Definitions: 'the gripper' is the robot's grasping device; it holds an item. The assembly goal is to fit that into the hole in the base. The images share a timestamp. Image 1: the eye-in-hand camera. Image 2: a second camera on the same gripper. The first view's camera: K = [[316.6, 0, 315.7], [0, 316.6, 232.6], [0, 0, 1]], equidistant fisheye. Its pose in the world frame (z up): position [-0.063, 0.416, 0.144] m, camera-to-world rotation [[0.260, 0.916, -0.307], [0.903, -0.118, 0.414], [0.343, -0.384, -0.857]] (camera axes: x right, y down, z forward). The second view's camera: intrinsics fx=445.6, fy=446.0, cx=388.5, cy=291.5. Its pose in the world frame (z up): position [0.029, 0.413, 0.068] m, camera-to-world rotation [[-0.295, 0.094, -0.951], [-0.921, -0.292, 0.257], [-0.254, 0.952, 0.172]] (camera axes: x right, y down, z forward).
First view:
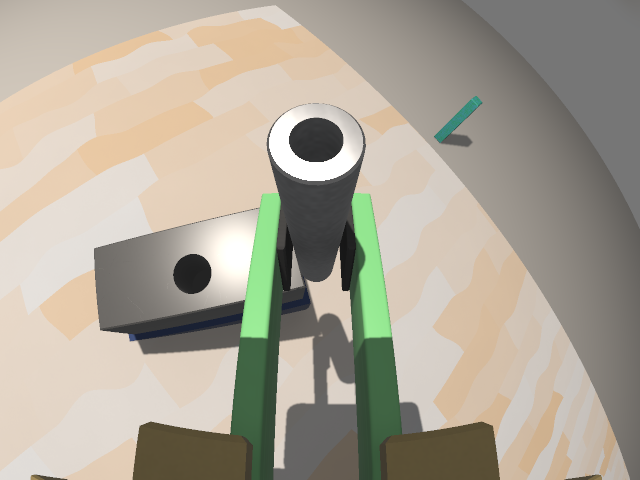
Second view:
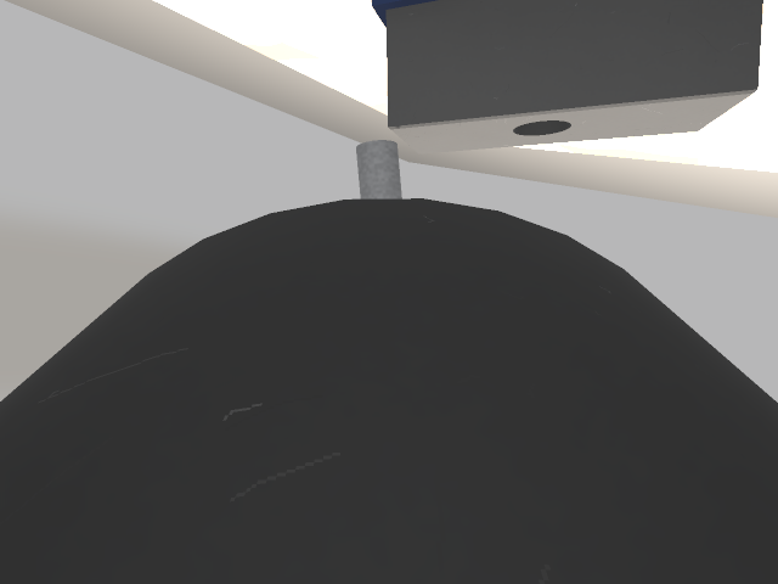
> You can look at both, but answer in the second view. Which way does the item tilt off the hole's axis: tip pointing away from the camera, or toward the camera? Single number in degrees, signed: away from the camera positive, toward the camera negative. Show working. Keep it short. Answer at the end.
If it were straight, the item would be seen about 77° from end-on
It's seen about 74° from end-on
Its rear end leans 77 - 74 = 3° toward the camera, so its tip points away from the camera
Final answer: +3
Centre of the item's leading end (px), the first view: (316,265)
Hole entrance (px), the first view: (192,273)
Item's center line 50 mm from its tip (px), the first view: (316,209)
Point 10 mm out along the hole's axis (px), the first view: (182,266)
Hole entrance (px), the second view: (541,128)
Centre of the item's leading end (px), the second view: (376,146)
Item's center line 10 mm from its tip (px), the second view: (380,185)
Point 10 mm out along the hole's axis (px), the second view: (541,169)
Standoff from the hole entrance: 2.6 mm
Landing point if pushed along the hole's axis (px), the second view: (376,136)
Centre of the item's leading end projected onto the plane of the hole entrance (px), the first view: (315,267)
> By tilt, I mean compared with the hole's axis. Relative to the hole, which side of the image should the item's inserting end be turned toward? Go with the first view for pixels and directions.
Left
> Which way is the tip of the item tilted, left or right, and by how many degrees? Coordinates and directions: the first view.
Right, 4 degrees
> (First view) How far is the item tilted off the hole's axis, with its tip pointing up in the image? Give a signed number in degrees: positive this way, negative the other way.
+3
